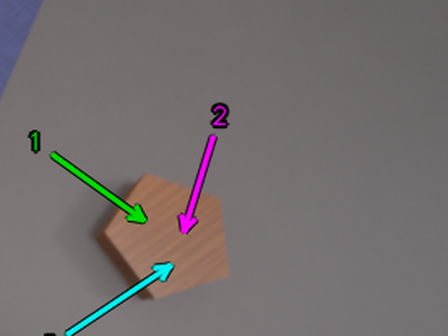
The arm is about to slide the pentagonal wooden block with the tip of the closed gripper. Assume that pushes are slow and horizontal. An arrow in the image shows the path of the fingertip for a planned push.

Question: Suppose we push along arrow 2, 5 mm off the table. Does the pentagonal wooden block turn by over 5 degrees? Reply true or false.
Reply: true
